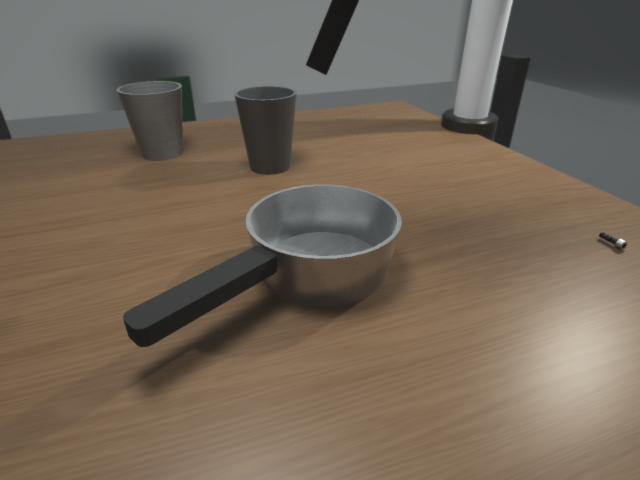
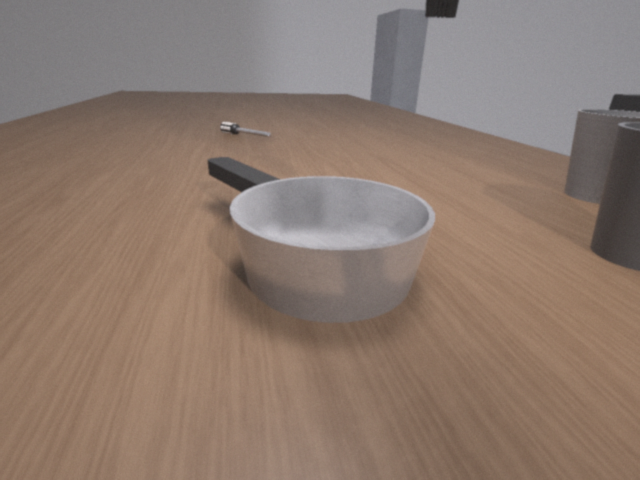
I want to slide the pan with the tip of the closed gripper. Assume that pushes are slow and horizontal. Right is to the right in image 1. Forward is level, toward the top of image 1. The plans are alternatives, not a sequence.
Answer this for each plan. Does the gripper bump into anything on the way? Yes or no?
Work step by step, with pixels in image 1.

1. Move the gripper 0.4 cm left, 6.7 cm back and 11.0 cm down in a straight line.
Path of the gripper's tip: (316, 68) to (311, 231)
Height above the table: 15.4 cm to 4.5 cm
Nothing is in the way.
Answer: No

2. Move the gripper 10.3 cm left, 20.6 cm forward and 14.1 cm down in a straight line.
Path of the gripper's tip: (316, 68) to (242, 150)
Height above the table: 15.4 cm to 1.3 cm
After 17.9 cm, a finger hits the cup at (264, 100).
Answer: Yes

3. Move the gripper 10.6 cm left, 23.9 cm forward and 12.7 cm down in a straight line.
Path of the gripper's tip: (316, 68) to (242, 133)
Height above the table: 15.4 cm to 2.7 cm
After 16.7 cm, a finger hits the cup at (264, 100).
Answer: Yes

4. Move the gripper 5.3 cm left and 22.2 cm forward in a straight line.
Path of the gripper's tip: (316, 68) to (274, 35)
Height above the table: 15.4 cm to 15.4 cm
Nothing is in the way.
Answer: No

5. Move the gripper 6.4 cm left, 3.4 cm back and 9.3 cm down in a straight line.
Path of the gripper's tip: (316, 68) to (239, 194)
Height above the table: 15.4 cm to 6.1 cm
Nothing is in the way.
Answer: No
